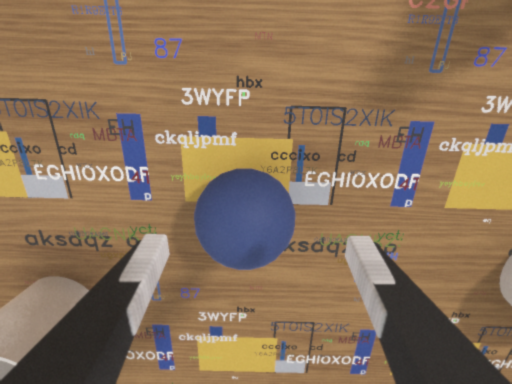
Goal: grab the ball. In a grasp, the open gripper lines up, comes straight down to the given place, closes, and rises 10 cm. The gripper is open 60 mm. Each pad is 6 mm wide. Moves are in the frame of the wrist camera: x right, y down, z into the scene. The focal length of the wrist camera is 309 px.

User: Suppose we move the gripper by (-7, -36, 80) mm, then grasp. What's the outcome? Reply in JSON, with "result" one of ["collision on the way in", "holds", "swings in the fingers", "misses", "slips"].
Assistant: {"result": "slips"}

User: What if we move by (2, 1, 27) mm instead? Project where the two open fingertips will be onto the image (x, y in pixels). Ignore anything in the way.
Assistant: (190, 236) and (331, 237)

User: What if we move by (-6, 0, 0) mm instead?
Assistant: (150, 244) and (327, 246)

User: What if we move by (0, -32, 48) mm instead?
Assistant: (195, 163) and (317, 164)
